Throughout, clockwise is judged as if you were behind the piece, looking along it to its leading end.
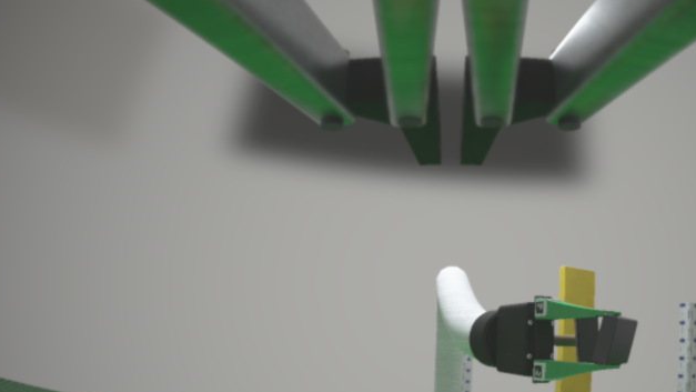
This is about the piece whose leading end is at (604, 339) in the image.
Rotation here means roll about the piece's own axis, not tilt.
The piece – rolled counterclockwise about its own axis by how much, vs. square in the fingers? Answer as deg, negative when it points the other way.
15
